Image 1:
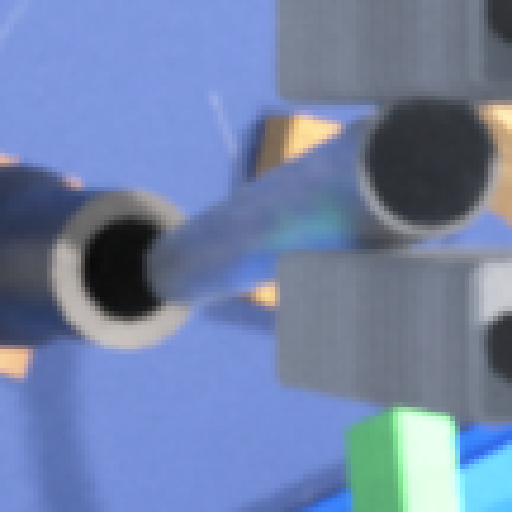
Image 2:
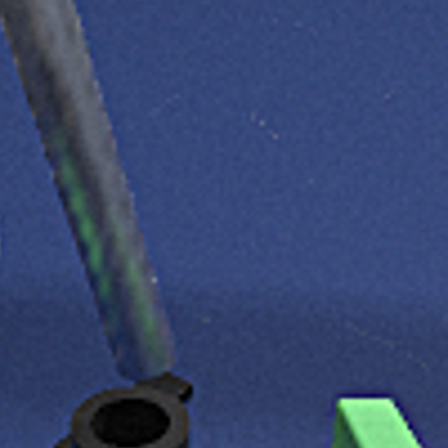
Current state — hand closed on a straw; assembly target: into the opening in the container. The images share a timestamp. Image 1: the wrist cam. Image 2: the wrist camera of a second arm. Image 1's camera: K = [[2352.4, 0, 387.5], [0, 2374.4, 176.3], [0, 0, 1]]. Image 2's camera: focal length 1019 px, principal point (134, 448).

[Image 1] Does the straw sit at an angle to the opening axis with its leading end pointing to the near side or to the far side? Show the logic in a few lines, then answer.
If it were straight, the straw would be seen about 21° from end-on
It's seen about 8° from end-on
Its rear end leans 21 - 8 = 13° to the near side, so its leading end points to the far side
Answer: far side
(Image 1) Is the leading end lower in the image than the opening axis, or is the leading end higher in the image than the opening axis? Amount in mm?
0.9 mm higher
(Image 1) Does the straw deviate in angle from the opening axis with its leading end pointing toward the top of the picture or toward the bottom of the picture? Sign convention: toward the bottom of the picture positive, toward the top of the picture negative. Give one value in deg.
4
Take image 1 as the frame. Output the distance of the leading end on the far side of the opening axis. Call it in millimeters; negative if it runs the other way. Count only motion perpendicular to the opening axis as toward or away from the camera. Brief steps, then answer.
Image 1: leading end at (186, 267), opening at (129, 269)
Image 2: leading end at (148, 363), opening at (130, 422)
Let g be the gap along the axis, d the offset away from image 1's camera, and s the offset downward in image 1
s ≈ -0.9 mm
In image 1 it looks 6.3 mm out along the axis: 0.33 g + 0.94 d = 6.3
In image 2 it looks 8.6 mm out along the axis: 0.78 g - 0.07 d - 0.62 s = 8.6
Solving: g = 10.6 mm, d = 3.0 mm
Answer: 3.0
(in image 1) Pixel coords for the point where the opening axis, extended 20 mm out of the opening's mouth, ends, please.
(189, 275)
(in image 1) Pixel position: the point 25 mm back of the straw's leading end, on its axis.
(215, 254)
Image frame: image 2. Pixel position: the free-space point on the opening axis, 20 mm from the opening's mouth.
(124, 312)
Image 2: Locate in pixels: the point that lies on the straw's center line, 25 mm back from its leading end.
(99, 208)
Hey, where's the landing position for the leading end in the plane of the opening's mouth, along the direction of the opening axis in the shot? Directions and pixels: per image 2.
(149, 419)
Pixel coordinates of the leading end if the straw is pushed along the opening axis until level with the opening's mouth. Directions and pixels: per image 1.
(154, 264)
